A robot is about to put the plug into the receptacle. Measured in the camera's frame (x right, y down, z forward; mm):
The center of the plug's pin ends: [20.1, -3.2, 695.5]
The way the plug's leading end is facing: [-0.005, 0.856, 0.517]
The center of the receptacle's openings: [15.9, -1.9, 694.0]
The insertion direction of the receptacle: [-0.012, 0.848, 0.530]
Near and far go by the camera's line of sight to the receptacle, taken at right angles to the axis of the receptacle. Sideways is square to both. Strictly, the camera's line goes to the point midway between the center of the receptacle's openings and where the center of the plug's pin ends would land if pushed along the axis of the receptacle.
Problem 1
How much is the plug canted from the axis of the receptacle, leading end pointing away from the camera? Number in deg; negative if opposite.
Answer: -1
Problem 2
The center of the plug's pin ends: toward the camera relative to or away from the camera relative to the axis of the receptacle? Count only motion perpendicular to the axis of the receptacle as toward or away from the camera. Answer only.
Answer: Away
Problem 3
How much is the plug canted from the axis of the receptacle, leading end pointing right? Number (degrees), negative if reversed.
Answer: 0
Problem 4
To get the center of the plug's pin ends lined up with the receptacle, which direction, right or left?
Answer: Left
